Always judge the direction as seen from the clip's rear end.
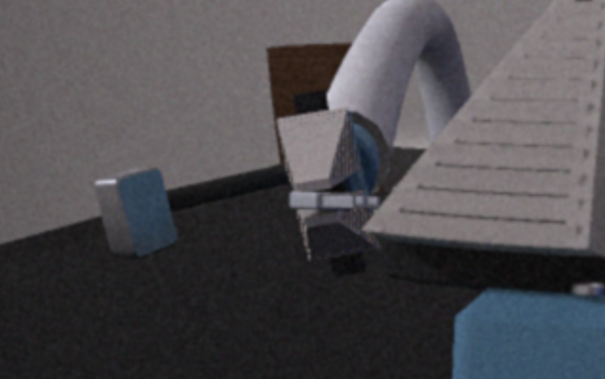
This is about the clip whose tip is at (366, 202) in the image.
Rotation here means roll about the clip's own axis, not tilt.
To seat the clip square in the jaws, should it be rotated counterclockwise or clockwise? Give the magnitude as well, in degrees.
16° clockwise
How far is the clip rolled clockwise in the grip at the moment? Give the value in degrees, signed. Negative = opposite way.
-16
